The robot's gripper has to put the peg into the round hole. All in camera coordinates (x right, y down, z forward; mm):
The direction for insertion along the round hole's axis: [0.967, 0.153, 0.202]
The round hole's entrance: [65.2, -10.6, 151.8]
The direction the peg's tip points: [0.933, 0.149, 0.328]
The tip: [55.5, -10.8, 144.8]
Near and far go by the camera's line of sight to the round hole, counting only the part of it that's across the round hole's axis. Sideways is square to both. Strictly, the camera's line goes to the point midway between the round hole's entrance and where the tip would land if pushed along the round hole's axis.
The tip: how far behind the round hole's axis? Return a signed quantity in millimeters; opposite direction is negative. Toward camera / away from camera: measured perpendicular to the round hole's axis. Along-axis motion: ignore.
-5.1
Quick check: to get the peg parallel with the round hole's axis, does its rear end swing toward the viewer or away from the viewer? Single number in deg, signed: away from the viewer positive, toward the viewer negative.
+7.4
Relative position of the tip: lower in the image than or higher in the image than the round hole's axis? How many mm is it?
0.6 mm lower
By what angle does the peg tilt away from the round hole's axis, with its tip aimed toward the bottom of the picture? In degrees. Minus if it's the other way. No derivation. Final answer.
+1.2
